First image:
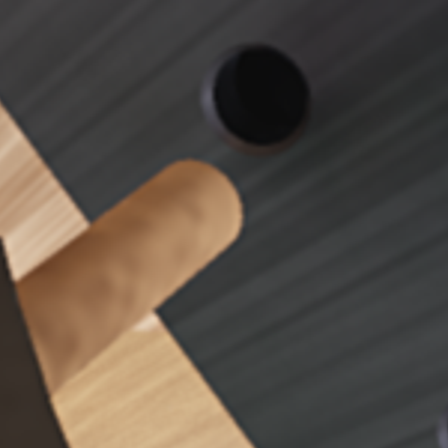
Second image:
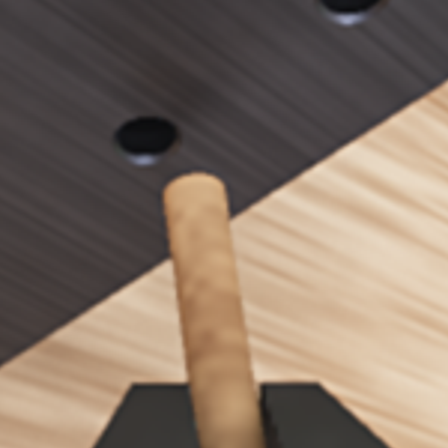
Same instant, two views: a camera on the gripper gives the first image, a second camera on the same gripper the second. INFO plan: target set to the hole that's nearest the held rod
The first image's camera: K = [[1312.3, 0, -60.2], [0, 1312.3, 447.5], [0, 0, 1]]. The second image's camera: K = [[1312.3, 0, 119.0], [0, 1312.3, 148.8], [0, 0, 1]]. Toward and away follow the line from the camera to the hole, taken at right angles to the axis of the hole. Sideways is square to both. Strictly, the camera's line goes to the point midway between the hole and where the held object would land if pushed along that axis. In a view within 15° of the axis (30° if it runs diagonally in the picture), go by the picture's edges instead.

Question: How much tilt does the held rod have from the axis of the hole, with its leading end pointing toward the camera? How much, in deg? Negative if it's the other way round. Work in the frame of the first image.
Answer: +4.7
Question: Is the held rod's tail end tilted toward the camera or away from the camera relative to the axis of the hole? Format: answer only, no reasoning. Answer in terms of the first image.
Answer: Away
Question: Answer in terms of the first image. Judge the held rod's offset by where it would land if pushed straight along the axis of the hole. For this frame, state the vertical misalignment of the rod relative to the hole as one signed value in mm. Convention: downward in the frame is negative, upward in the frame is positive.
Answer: -3 mm
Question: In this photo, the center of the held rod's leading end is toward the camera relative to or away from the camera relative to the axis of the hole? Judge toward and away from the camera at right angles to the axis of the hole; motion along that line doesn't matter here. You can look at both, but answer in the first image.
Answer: Away
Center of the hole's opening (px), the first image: (255,101)
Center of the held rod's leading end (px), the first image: (196,206)
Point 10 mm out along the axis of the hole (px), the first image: (198,148)
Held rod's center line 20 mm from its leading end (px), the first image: (40,332)
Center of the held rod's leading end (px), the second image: (194,193)
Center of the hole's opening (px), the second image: (147,140)
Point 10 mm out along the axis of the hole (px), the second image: (151,202)
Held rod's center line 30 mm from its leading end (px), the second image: (226,422)
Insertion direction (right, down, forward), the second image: [-0.04, -0.74, 0.68]
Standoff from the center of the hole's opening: 9 mm
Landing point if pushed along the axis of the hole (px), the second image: (188,140)
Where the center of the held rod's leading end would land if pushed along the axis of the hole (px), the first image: (244,164)
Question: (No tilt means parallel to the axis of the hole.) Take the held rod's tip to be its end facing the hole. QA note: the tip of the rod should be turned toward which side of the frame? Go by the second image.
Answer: Right
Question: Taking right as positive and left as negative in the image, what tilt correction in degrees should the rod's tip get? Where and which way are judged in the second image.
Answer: 2.0°
